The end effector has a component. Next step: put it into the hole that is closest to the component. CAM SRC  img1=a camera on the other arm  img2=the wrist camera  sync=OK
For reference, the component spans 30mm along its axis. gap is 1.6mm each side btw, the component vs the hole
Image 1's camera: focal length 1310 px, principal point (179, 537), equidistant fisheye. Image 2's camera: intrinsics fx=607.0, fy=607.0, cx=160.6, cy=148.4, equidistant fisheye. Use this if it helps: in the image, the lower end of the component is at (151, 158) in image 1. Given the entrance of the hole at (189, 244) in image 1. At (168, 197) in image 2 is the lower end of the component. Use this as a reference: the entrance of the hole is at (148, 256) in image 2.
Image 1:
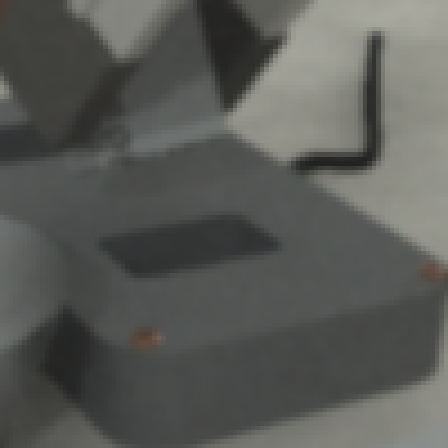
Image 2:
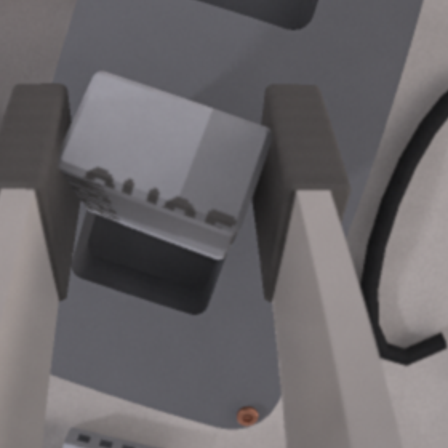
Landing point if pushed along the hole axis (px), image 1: (150, 213)

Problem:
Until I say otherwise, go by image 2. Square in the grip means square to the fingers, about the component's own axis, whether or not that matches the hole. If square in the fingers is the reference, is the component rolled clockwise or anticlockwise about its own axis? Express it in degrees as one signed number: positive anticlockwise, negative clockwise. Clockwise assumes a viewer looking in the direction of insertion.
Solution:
-21

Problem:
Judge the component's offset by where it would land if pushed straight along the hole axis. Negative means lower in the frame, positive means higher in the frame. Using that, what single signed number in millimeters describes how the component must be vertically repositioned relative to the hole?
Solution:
-15 mm
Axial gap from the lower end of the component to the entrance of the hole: 11 mm

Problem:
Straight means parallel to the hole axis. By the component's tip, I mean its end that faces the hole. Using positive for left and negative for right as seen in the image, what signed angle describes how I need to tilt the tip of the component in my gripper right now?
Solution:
-3°

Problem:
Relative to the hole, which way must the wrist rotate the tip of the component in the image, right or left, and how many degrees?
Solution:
Right, 3 degrees
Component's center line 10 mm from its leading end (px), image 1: (137, 106)
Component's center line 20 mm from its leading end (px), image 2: (165, 166)

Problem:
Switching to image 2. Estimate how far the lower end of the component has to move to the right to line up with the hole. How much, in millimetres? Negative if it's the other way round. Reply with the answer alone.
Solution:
-5
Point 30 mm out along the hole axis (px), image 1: (193, 85)
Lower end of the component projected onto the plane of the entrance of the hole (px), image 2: (172, 186)

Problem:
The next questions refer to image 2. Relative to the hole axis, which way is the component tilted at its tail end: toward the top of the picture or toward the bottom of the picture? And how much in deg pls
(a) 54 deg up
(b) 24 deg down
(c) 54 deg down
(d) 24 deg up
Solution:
d

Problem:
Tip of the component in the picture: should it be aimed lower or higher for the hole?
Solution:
higher
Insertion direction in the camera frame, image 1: [-0.02, 0.80, 0.61]
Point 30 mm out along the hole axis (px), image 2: (128, 309)
